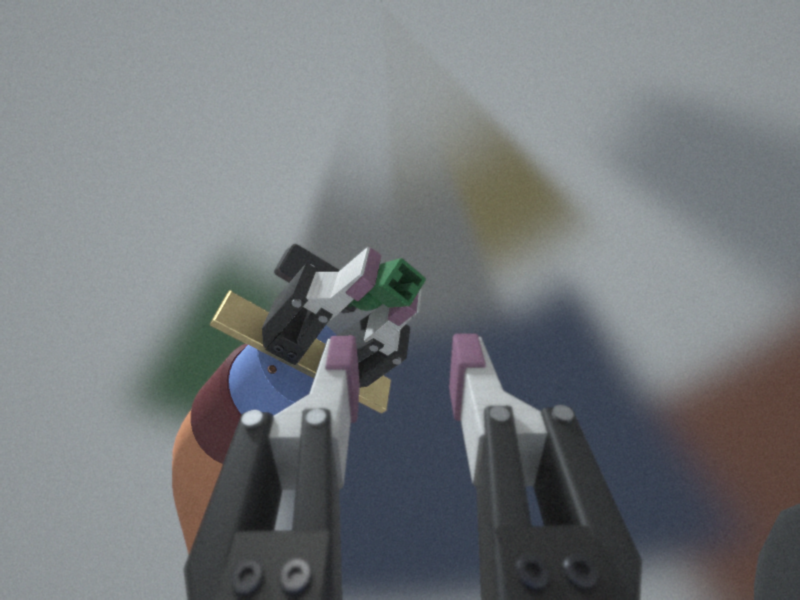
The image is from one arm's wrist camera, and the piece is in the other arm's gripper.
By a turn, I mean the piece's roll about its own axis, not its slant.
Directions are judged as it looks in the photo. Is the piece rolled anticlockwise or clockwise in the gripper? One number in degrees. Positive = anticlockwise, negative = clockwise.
-6
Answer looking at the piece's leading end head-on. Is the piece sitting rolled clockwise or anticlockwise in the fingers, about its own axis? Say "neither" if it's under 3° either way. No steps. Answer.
Clockwise
